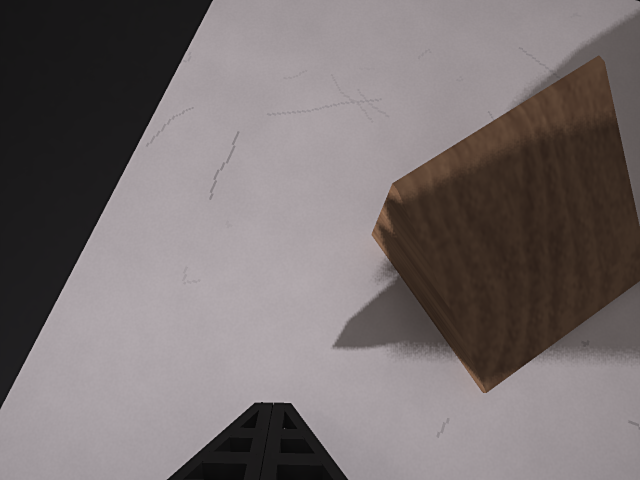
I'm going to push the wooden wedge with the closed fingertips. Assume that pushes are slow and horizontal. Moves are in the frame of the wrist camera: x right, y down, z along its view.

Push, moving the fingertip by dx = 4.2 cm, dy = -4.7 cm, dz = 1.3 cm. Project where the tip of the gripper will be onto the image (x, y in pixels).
[432, 217]

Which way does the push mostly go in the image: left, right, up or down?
up

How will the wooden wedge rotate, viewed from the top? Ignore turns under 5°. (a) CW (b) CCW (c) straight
a

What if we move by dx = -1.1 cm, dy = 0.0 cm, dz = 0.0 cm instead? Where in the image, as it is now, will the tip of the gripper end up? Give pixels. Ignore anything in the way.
[227, 409]
